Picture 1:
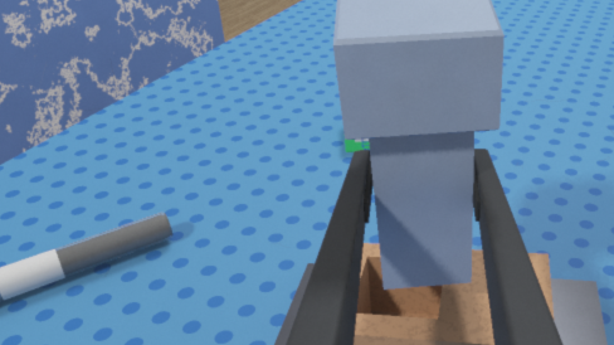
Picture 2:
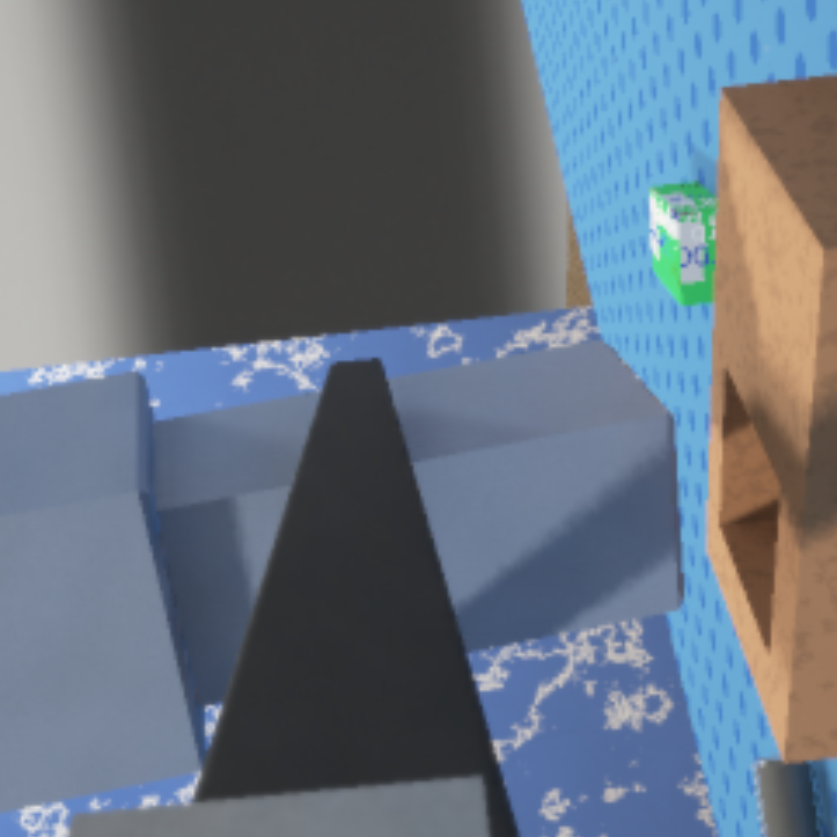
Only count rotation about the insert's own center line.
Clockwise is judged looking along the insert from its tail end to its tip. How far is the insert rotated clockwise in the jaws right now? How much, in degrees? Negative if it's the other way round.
-3
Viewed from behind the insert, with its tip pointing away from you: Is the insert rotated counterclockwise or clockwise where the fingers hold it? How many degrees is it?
counterclockwise, 3°
